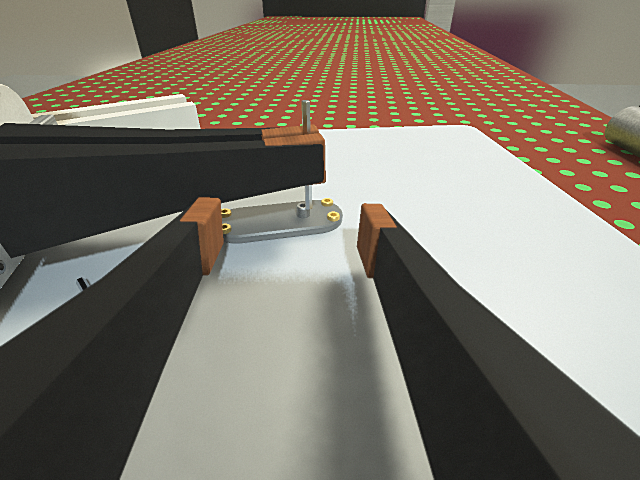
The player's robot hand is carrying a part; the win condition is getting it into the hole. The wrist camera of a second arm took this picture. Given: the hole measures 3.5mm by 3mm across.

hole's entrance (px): (303, 205)
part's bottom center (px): (308, 208)
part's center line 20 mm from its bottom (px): (307, 164)
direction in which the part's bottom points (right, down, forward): [0.01, 0.82, 0.58]
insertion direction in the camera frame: [0.00, 0.81, 0.59]
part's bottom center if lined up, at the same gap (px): (303, 204)
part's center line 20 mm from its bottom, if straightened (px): (307, 164)
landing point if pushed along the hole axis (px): (308, 208)
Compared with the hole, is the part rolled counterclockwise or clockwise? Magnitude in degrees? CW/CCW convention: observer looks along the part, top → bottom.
Can't tell exactly from this view: probably between 43° clockwise and 20° counterclockwise. A closer look or another angle would help.
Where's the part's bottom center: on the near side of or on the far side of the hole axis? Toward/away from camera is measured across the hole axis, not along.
near side
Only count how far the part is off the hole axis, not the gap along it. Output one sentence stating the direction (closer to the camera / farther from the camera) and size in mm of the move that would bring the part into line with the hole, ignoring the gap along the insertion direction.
Move it 3 mm farther from the camera.
